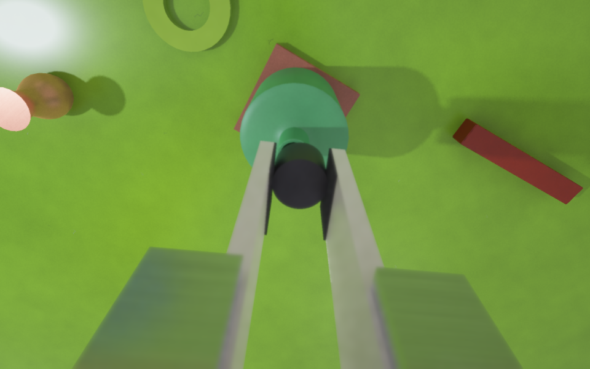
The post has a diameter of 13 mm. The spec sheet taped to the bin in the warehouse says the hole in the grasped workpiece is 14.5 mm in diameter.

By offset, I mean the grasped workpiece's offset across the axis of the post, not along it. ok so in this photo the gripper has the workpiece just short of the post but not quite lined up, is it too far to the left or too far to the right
too far to the right

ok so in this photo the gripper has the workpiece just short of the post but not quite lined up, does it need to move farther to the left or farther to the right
farther to the left
